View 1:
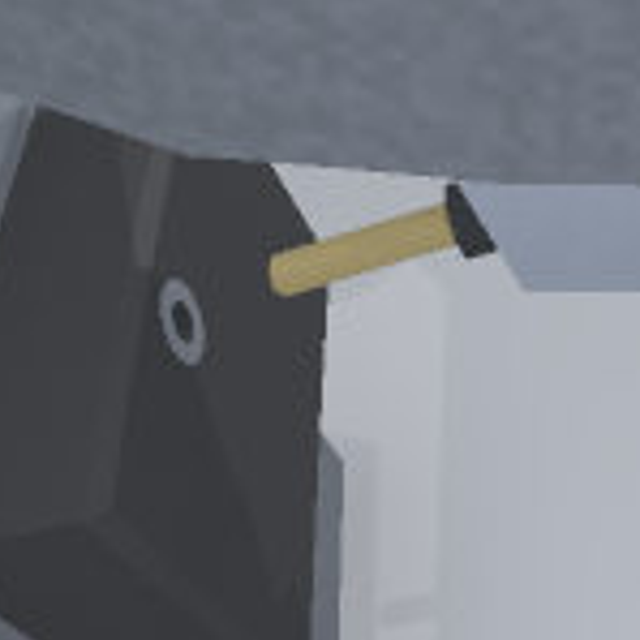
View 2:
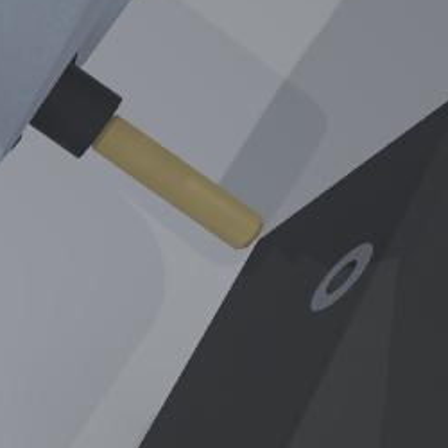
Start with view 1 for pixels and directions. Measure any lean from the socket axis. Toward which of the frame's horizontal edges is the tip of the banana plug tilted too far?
Toward the bottom edge
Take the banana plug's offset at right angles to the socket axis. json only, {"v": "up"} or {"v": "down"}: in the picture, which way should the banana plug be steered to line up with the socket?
{"v": "down"}
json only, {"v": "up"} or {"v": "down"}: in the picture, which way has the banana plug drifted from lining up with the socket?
{"v": "up"}
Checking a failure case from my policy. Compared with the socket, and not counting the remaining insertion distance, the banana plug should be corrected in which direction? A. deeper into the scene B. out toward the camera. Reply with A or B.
B
